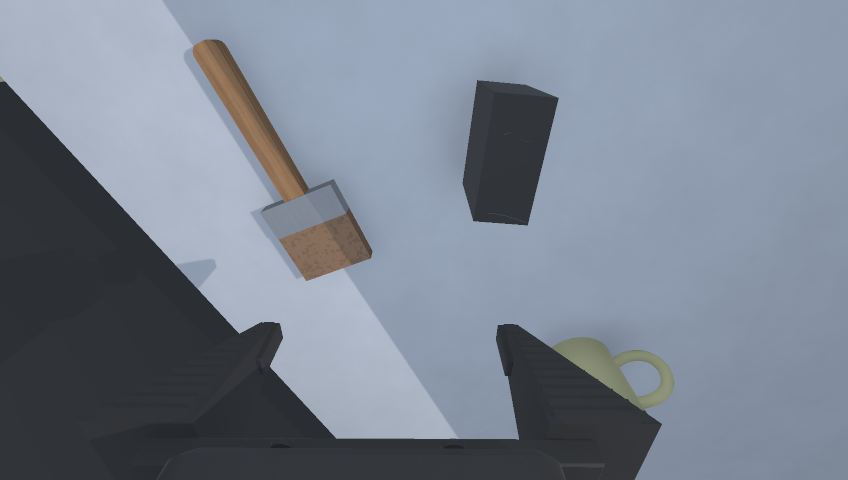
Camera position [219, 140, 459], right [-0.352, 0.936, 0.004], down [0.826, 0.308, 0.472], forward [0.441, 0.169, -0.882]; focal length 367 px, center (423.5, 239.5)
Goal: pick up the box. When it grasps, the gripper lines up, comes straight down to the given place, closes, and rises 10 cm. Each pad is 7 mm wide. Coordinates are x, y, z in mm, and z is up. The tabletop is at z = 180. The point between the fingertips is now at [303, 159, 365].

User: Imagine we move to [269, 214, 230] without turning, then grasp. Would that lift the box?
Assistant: Yes

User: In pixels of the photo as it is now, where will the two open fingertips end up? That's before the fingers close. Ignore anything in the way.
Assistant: [447, 169] and [559, 171]

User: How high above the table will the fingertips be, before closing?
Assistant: 50 mm

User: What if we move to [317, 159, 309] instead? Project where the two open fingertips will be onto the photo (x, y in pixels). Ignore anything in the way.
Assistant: [315, 272] and [463, 273]

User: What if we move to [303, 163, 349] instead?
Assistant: [307, 303] and [498, 305]

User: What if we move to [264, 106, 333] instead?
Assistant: [178, 141] and [390, 144]

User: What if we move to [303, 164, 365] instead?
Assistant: [296, 333] and [509, 335]
